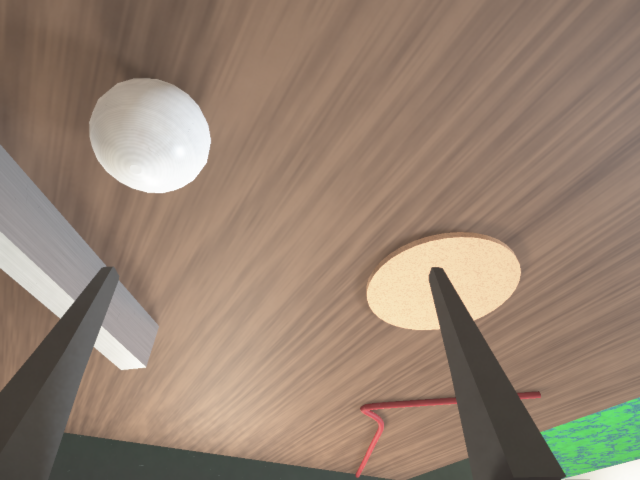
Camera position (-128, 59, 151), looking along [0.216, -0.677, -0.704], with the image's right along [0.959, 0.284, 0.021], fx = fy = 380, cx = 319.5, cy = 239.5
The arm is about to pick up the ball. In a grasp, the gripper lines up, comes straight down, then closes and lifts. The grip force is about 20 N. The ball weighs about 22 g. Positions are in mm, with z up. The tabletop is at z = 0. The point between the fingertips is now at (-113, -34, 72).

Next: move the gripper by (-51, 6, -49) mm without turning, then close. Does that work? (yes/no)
yes

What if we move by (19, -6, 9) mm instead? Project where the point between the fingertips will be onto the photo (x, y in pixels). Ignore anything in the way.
(327, 313)
